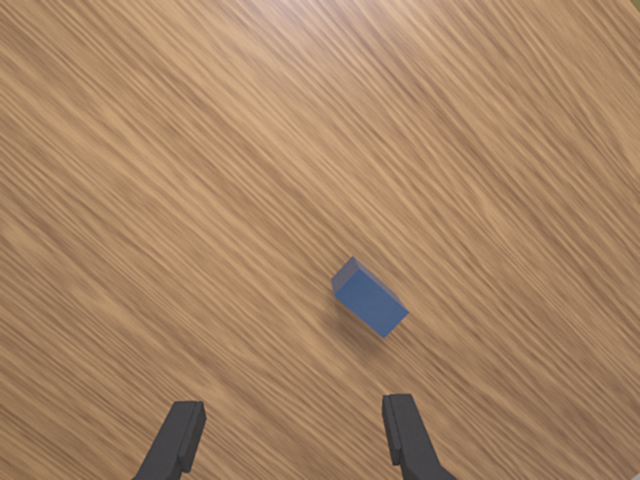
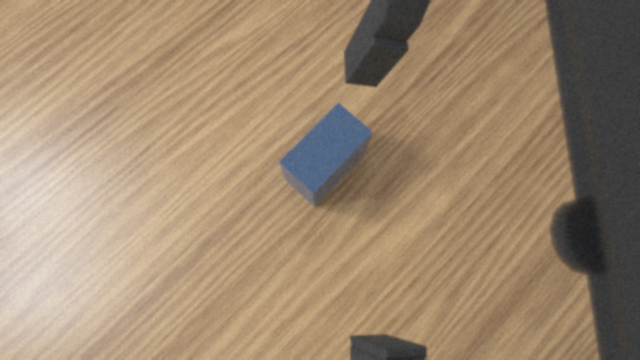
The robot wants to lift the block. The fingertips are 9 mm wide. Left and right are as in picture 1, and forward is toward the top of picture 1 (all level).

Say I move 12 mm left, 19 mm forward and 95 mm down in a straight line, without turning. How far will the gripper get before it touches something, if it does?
About 83 mm
